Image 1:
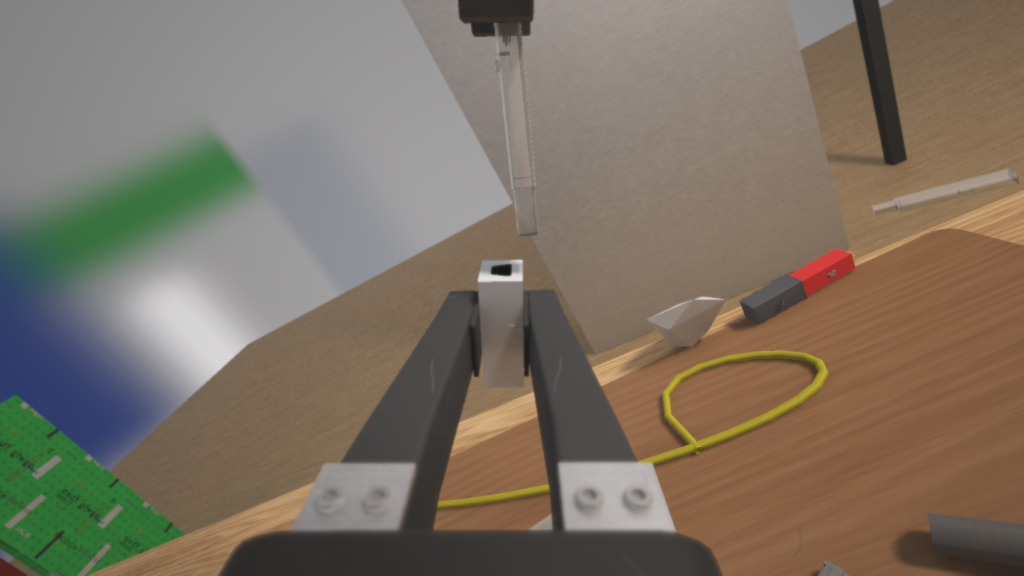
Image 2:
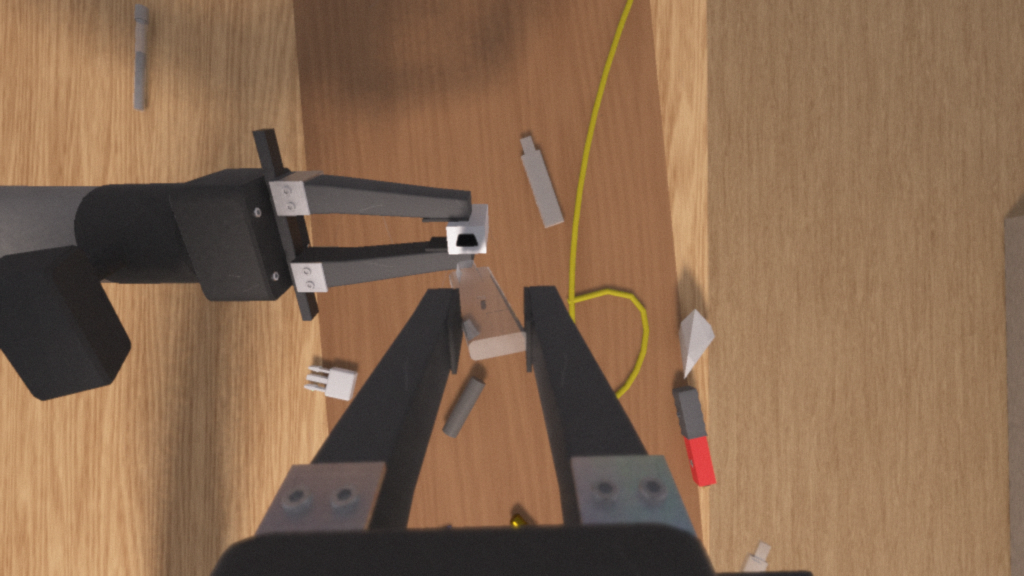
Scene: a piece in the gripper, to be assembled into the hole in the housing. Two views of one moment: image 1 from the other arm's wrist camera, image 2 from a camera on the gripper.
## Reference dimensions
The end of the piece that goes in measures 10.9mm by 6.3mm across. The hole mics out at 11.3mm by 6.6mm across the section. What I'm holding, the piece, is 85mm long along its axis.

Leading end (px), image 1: [528, 234]
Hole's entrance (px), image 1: [501, 270]
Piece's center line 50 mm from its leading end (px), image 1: [511, 71]
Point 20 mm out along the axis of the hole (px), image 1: [499, 212]
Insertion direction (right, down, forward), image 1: [0.02, 0.91, 0.41]
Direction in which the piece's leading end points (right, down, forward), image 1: [0.11, 0.97, 0.21]
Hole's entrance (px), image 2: [466, 240]
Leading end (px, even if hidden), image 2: [466, 266]
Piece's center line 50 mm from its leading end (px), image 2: [481, 304]
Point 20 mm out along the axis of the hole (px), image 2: [463, 254]
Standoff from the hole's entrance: 12.4 mm
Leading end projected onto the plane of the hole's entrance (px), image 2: [467, 257]
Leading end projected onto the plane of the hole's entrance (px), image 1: [528, 269]

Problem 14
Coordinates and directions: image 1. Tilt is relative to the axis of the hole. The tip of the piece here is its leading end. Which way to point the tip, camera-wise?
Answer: Away from the camera.

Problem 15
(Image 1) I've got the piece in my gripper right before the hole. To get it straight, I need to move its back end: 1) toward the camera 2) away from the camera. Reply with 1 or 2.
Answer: 1

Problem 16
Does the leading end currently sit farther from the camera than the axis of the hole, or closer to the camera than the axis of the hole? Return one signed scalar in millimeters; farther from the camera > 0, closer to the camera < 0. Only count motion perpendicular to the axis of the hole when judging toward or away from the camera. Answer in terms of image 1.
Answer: 0.0

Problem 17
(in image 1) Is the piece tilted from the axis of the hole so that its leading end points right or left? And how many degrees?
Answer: Right, 5.1°

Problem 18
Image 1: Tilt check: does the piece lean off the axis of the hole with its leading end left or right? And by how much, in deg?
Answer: Right, 5.1°

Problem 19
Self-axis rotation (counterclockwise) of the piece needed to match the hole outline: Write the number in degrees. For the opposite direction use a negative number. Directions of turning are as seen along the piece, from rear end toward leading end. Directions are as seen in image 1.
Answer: -3.8

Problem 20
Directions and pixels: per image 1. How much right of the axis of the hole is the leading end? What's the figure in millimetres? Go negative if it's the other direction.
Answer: 9.2
